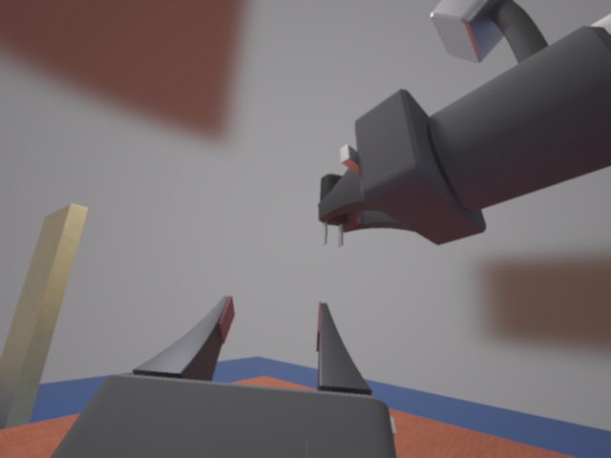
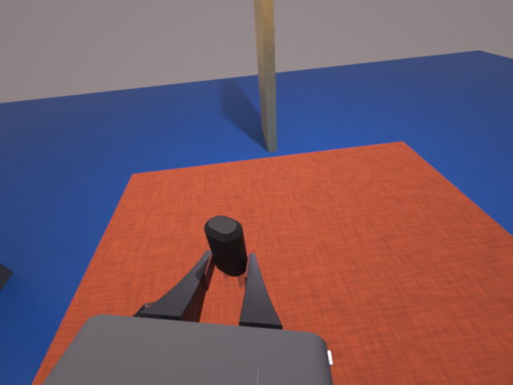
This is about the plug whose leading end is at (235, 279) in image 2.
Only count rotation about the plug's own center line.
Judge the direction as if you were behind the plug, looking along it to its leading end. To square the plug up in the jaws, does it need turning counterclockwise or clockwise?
counterclockwise
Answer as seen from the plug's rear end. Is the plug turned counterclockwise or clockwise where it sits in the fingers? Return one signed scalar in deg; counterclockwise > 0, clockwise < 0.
-28.0
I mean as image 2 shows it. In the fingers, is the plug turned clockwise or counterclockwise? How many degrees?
clockwise, 28.0 degrees
